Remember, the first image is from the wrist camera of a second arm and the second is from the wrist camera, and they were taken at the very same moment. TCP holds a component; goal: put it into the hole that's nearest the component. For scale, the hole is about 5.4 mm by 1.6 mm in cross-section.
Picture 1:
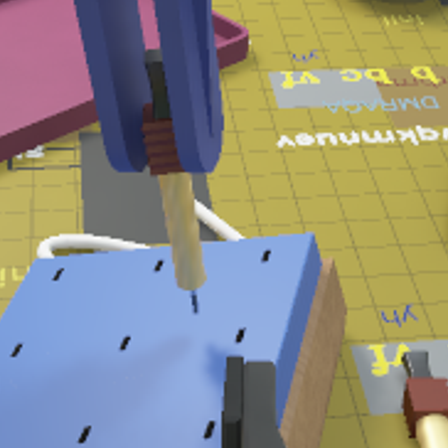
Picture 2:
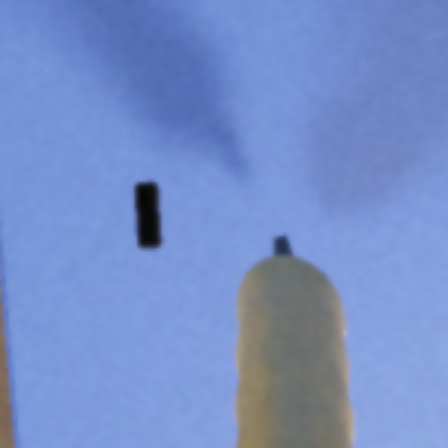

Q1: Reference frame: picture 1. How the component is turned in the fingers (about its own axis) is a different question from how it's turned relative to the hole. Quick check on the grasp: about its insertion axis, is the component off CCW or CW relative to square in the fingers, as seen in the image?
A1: CCW
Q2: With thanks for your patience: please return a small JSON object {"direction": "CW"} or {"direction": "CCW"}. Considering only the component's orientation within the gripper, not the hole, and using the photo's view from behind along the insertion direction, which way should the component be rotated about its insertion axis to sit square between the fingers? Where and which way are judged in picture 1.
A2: {"direction": "CW"}
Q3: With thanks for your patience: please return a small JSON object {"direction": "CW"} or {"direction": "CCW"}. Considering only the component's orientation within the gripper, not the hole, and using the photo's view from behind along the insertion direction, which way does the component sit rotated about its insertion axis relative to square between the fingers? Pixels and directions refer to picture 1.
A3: {"direction": "CCW"}
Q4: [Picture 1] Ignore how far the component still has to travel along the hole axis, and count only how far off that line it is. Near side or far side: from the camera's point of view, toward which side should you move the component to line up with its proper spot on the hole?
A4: Near side
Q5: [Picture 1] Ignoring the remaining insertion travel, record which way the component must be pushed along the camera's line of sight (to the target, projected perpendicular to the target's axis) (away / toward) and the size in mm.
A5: Toward, 5.9 mm
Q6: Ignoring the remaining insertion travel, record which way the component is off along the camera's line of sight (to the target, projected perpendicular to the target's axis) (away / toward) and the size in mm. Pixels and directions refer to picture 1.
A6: Away, 5.9 mm
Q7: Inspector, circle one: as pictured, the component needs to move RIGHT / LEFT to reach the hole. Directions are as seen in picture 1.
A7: Right
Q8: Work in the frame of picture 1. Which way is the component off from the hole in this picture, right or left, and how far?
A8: Left, 8.5 mm
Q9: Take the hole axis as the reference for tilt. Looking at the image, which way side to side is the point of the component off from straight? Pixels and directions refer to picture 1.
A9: Left
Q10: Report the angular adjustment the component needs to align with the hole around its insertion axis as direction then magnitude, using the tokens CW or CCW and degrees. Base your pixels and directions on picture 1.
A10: CW 16
